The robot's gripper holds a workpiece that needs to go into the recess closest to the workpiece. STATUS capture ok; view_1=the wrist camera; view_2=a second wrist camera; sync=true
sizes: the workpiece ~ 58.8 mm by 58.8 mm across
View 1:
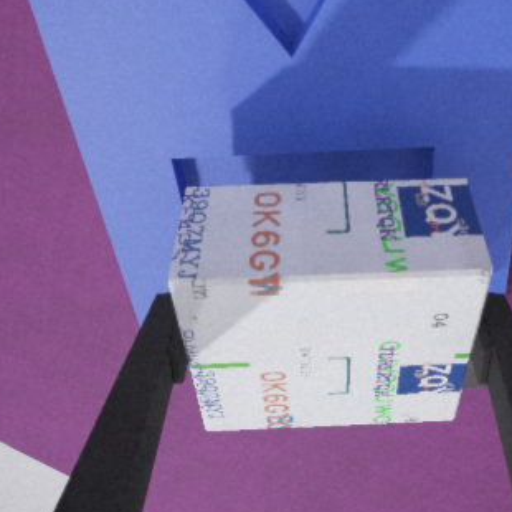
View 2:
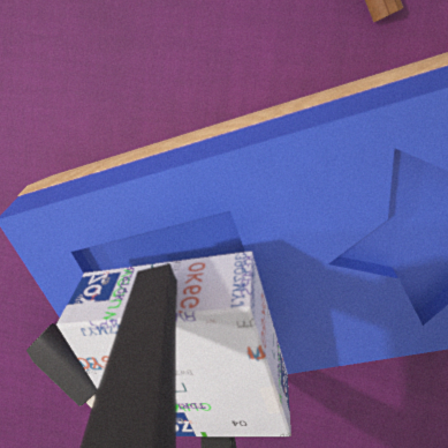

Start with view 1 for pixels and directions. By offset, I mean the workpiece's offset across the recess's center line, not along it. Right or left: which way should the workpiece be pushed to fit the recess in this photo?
It should be pushed to the left.
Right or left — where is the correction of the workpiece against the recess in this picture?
Left
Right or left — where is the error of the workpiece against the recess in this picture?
Right
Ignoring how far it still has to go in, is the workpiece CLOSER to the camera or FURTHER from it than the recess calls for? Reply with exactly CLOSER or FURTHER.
CLOSER
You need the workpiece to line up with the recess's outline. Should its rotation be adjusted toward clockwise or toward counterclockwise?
It should be adjusted toward counterclockwise.
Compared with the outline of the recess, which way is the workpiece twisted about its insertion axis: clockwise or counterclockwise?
It's twisted clockwise.
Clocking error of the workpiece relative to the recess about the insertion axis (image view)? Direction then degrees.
CW 3 deg
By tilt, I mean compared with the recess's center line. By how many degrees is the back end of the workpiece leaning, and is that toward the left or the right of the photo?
2°, toward the right.
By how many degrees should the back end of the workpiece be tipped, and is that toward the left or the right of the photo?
2°, toward the left.
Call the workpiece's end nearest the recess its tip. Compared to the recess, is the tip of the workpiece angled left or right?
Left.
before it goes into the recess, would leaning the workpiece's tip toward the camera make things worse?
yes
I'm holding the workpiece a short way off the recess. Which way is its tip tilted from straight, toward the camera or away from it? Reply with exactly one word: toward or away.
toward
